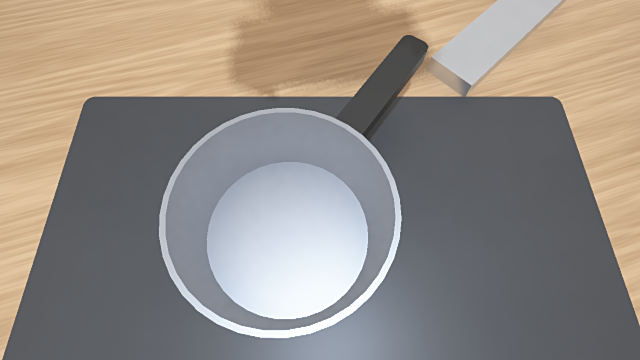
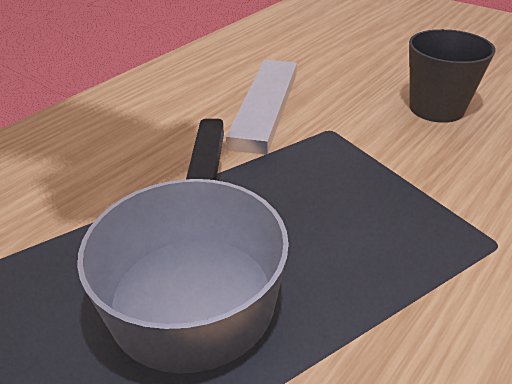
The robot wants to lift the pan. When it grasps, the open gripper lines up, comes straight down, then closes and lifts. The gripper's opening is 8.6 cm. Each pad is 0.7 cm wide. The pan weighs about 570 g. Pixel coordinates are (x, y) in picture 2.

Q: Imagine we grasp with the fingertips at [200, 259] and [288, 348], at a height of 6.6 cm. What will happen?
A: The fingers miss it, and close on air.
